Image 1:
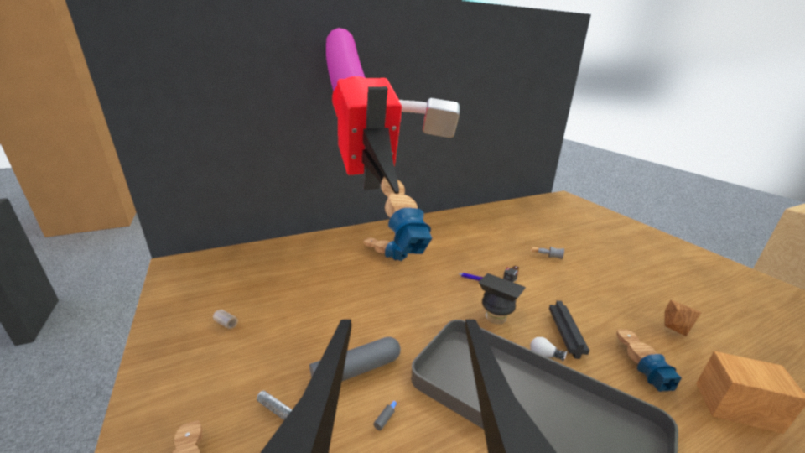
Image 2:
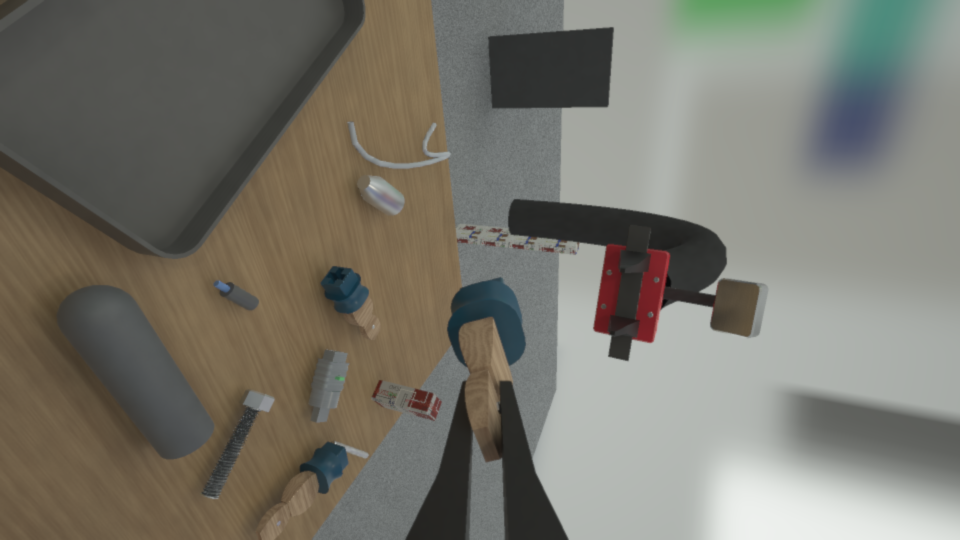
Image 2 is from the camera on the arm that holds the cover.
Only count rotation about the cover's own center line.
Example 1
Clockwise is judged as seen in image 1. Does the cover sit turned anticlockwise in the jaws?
No
